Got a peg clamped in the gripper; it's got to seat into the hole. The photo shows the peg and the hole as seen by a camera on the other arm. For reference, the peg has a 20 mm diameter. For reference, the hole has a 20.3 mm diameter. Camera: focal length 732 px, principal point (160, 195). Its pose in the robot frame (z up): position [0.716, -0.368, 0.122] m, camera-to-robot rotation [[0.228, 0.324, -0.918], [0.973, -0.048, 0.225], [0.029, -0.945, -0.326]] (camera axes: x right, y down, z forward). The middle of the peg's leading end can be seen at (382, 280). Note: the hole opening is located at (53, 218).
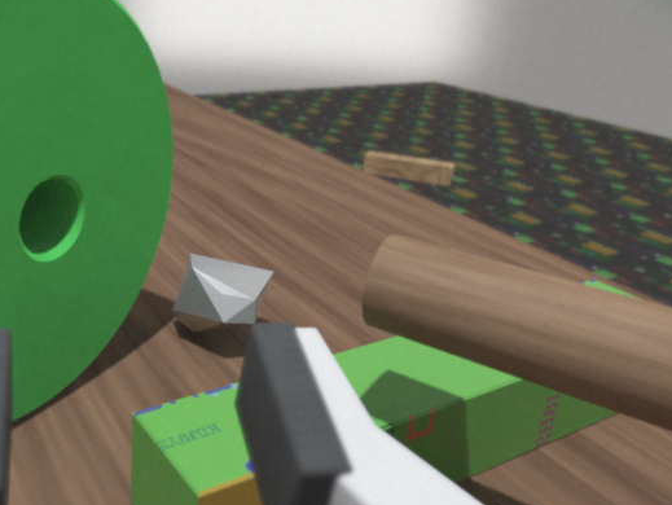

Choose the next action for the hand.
Move the peg 10 mm down in the image and 17 mm towards the camera. Then push it straight in.
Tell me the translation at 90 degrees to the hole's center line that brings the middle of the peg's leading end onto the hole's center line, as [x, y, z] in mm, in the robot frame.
[11.9, -15.2, -1.4]
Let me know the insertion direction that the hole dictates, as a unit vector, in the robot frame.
[-0.79, -0.62, 0.00]
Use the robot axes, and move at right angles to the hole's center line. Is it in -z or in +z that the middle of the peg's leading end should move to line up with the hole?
-z
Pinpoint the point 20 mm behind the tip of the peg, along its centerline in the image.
(481, 310)
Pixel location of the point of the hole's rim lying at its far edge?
(78, 225)
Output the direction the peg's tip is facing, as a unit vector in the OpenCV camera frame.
[-0.78, -0.23, 0.59]
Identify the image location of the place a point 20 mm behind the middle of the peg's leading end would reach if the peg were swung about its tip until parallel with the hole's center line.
(481, 310)
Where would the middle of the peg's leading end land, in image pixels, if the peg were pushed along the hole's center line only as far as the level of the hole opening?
(105, 195)
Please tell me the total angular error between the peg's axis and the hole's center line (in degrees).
0.0
